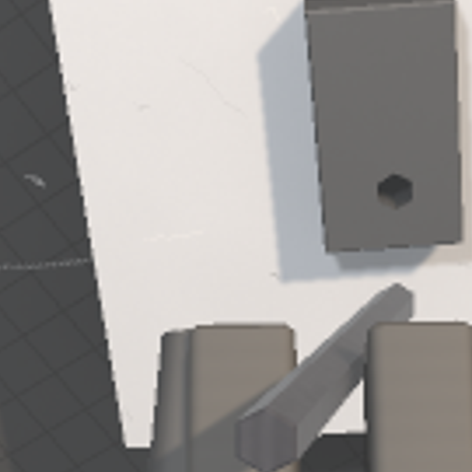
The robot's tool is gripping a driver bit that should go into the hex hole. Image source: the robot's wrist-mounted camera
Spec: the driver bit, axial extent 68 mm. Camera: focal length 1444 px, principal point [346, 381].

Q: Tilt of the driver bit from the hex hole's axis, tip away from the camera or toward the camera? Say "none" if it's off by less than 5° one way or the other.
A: away
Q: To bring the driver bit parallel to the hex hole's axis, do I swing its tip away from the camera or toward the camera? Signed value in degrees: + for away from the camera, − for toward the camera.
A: -19.7
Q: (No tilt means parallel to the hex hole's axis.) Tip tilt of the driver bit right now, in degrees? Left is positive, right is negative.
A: -7.6°
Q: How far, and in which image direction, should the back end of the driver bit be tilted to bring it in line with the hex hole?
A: 7.6° to the right
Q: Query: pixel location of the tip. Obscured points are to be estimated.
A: [396, 303]
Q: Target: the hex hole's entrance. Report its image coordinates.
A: [395, 191]
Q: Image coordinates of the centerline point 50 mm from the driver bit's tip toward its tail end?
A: [315, 388]
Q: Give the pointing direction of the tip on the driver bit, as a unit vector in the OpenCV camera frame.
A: [0.16, -0.18, 0.97]
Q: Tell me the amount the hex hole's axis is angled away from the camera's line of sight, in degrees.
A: 21.8°
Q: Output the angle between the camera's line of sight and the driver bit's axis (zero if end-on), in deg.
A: 10.2°
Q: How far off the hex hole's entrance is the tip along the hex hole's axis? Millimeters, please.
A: 34.3 mm
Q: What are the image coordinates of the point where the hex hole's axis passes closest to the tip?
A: [410, 308]
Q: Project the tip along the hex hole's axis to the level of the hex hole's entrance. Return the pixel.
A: [383, 187]
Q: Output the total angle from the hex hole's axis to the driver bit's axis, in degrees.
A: 21.0°
